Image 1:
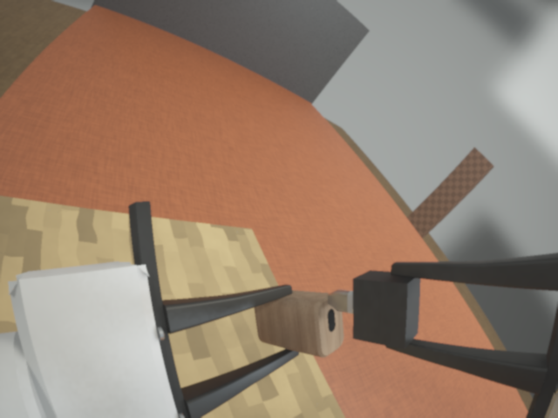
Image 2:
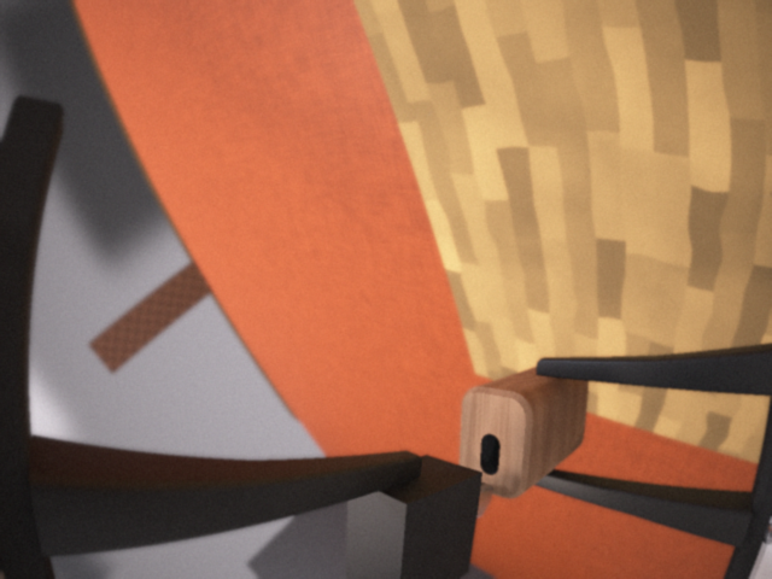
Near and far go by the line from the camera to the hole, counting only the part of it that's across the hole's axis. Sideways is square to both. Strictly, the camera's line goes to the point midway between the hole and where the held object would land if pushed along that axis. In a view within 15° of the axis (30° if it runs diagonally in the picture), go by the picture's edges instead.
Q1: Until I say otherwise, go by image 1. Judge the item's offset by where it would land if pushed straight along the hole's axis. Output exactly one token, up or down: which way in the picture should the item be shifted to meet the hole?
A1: down

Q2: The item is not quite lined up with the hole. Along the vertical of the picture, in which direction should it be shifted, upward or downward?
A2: Downward

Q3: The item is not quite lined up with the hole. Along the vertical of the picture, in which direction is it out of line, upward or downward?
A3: Upward

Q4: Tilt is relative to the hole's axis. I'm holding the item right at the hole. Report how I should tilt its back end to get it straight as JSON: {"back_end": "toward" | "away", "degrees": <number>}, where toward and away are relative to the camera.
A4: {"back_end": "toward", "degrees": 2}

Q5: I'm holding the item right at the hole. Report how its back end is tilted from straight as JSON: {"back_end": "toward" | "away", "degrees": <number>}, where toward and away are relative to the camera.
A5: {"back_end": "away", "degrees": 2}

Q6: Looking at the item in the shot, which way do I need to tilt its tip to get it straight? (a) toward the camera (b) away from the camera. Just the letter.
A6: b

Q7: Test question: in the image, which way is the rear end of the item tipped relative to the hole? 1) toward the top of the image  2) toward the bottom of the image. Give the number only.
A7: 2

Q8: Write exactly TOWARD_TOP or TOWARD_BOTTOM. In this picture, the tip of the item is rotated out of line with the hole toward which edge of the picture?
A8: TOWARD_TOP

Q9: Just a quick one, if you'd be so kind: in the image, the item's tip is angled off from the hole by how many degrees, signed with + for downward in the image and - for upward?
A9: -4°

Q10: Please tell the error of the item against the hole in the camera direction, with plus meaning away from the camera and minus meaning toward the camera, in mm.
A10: -4.4 mm
